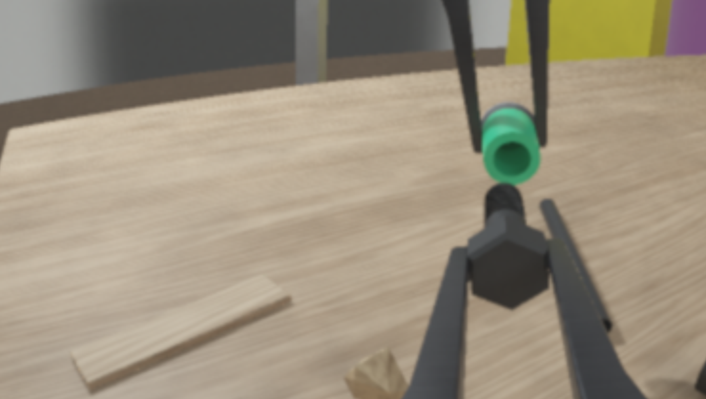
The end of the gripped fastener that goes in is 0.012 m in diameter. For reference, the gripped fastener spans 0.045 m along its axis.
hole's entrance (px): (512, 159)
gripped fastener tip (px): (503, 199)
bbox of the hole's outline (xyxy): [493, 141, 531, 176]
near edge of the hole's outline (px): (510, 141)
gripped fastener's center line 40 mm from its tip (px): (508, 264)
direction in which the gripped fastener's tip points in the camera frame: [0.04, -0.34, 0.94]
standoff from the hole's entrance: 30.3 mm
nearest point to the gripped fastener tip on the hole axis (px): (517, 198)
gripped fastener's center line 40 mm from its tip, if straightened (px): (509, 275)
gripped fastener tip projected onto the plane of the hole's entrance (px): (500, 159)
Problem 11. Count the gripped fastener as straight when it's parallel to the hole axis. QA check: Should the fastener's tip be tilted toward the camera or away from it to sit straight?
The tip should be tilted 4° toward the camera.
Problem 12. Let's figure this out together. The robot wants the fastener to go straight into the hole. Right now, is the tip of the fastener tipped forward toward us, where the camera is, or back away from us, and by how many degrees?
Back away from us, 4 degrees.
